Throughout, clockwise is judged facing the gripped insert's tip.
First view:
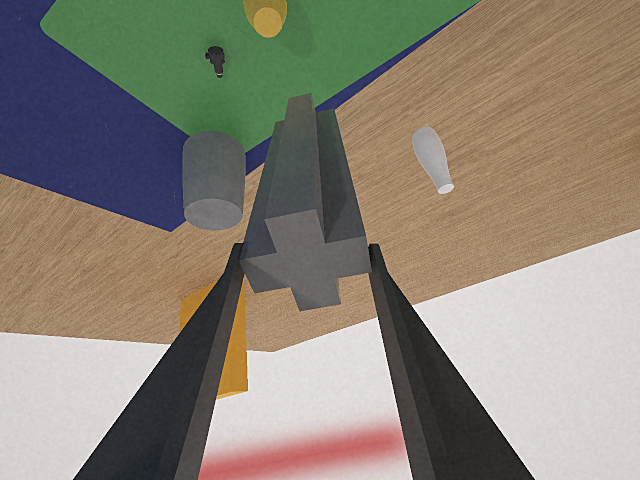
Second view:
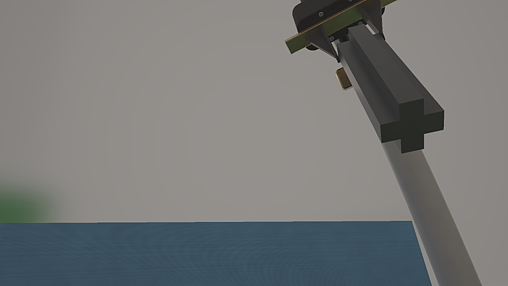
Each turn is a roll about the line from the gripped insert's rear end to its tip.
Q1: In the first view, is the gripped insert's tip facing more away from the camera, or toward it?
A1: Away

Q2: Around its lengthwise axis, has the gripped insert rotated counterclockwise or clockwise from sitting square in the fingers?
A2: Clockwise

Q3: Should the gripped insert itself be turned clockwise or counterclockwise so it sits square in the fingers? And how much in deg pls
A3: 13.8° counterclockwise
